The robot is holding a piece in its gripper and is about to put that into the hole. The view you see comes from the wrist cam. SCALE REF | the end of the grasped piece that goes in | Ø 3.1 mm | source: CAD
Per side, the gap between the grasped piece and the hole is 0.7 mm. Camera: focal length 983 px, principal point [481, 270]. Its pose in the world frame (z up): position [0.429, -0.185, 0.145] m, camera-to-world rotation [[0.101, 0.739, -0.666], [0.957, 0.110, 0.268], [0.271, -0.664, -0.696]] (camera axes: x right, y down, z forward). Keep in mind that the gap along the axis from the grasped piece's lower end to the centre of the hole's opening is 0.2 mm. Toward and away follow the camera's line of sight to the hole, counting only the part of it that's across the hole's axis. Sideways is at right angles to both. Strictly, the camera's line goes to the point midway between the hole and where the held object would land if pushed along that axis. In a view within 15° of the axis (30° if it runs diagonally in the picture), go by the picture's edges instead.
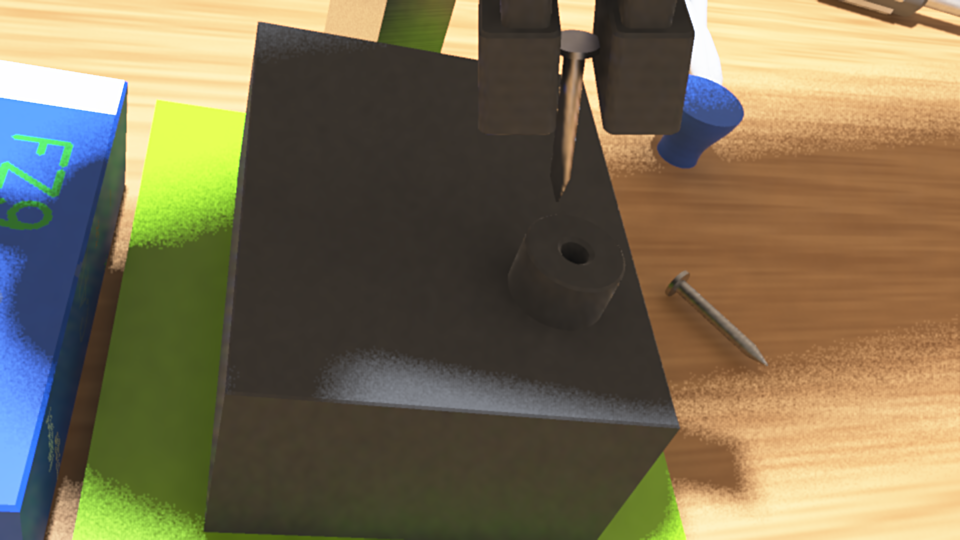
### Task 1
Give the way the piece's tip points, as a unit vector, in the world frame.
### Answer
[0.14, 0.21, -0.97]
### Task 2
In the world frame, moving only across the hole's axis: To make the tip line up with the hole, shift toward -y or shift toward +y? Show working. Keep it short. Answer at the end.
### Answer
Move to the right ≈ 5.7 mm, along [0.45, 0.89, 0.00]
Move further from the camera ≈ -8.1 mm, along [-0.89, 0.45, 0.00]
y: 5.7 × 0.89 + -8.1 × 0.45 = 1.4 mm
Answer: +y
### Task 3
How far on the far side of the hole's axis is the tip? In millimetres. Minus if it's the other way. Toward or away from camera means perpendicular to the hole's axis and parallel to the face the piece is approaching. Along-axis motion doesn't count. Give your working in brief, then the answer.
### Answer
Tip at [557, 201], hole at [576, 250]
Gap along the axis ≈ 0.2 mm
Pushed straight in, it lands at [556, 202]
Its miss has a component of 35.1 px further from the camera
Scale that way ≈ 4.31 px/mm
Offset = 35.1 / 4.31 = 8.1 mm
Answer: 8.1
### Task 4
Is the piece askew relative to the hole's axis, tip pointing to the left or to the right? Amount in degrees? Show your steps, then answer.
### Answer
Tip at [557, 201]
20 mm back along its center line: [571, 83]
If it were straight, that would be at [604, 97]
The difference has a component of 36.0 px to the left
At about 7.23 px/mm, that's 36.0 / 7.23 = 5.0 mm
Its top leans asin(5.0 / 20) = 14° that way, so its tip points to the right
Answer: 14 deg right
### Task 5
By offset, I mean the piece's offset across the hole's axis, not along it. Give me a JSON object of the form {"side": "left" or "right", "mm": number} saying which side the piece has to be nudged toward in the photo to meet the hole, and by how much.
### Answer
{"side": "right", "mm": 5.7}
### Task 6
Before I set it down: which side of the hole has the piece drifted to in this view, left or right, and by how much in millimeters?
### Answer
Left, 5.7 millimeters
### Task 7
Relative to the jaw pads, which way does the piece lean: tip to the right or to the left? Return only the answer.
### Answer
left
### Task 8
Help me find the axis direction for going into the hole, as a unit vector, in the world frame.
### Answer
[0.00, 0.00, -1.00]
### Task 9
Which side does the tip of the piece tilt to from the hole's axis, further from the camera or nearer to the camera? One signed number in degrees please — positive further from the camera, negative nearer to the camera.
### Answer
-2
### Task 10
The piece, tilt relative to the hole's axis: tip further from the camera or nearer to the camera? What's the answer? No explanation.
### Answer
nearer
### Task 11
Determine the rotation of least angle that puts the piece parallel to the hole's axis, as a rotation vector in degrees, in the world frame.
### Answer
[-12, 8, 0]
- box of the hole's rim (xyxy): [561, 239, 590, 261]
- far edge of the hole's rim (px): [580, 241]
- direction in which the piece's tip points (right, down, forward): [-0.05, 0.77, 0.64]
